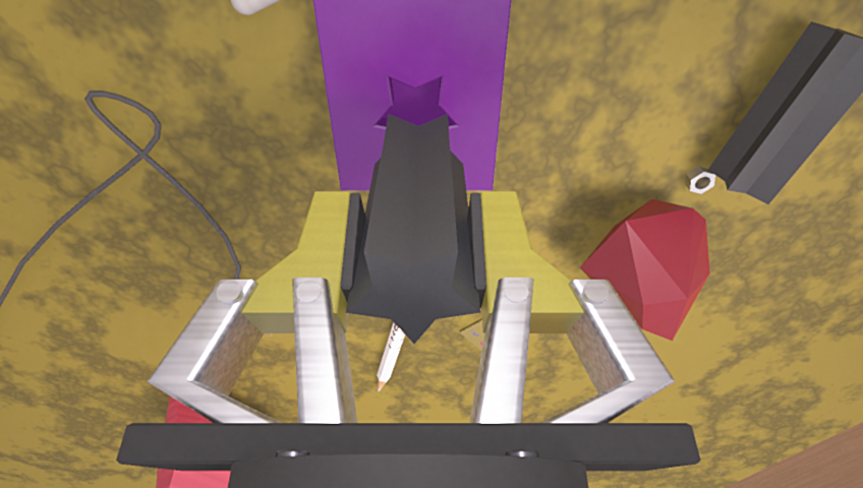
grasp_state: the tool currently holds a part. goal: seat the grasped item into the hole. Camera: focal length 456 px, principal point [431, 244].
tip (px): [418, 150]
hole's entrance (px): [415, 113]
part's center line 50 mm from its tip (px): [413, 267]
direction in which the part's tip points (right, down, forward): [0.00, -0.63, 0.78]
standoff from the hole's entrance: 23 mm
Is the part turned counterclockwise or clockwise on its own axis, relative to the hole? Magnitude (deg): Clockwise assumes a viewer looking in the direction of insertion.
0°
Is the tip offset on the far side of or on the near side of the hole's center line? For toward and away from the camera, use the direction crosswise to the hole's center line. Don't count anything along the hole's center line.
far side
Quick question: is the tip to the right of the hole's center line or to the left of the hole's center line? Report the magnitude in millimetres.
right, 2 mm
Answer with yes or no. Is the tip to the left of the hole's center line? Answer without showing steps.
no
